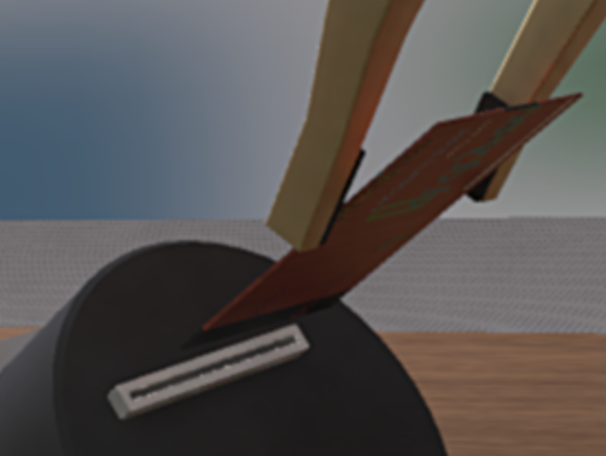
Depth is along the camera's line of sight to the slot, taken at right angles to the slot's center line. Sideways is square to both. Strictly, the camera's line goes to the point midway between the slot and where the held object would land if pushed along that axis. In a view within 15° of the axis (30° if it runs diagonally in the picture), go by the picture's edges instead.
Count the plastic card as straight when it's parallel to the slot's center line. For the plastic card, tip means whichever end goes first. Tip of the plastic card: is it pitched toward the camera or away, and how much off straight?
Toward, 6°

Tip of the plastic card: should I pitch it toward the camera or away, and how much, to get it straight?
Away, 6°

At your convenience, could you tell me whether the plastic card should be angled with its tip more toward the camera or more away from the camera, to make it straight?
Away
